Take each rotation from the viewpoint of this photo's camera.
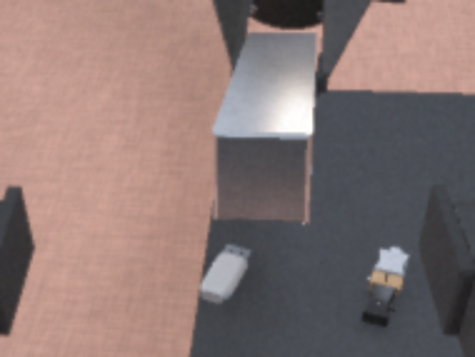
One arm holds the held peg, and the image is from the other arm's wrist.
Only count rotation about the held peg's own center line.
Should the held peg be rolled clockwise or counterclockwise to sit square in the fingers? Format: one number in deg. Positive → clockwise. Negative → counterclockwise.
6

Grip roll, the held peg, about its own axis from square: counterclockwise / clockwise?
Counterclockwise
